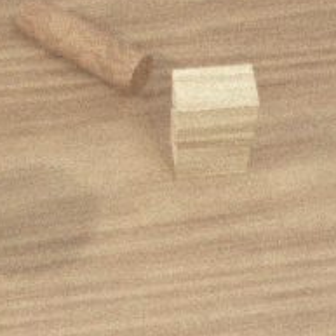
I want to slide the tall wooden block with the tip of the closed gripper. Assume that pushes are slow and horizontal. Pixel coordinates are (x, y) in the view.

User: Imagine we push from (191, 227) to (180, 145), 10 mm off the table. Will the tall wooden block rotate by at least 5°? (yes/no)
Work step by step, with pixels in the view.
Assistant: In the view, it goes mostly up.
The center of mass is at (211, 124). Projected to the push's height, it's at (208, 147).
The push's line passes left of the center of mass.
Pushing up, left of the center of mass, turns it clockwise.
Answer: yes
